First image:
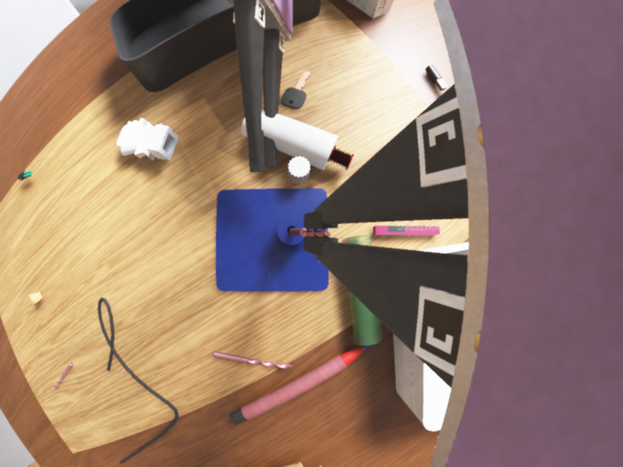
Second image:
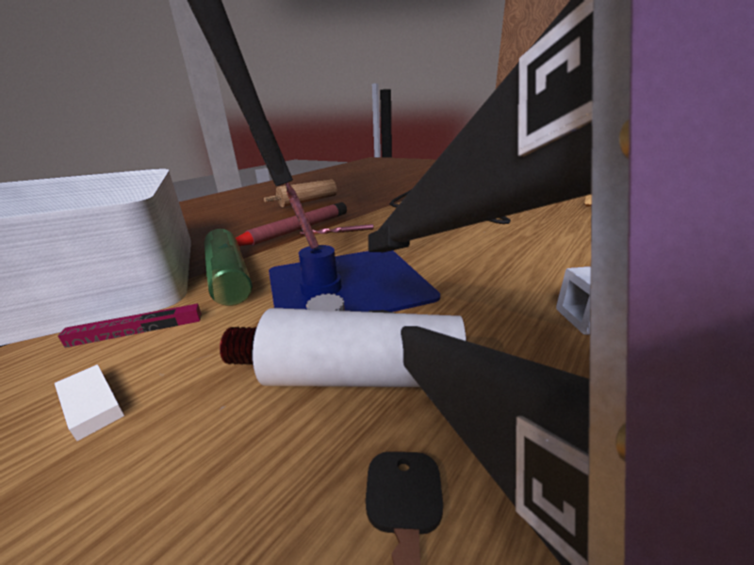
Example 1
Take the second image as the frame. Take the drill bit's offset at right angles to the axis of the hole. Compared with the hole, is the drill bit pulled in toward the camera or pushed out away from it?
Pushed out
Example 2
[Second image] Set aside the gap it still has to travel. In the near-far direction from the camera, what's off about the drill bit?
It's too far from the camera.
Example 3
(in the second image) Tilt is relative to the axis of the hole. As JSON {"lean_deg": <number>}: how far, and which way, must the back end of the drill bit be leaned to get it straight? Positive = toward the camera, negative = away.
{"lean_deg": 4}
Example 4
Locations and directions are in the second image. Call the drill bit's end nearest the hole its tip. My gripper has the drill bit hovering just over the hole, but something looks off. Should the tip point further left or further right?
Further left.
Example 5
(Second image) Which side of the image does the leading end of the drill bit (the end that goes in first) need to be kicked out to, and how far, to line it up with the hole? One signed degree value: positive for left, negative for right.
15°
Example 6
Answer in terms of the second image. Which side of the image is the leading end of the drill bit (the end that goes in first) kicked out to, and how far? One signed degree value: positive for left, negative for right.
-15°
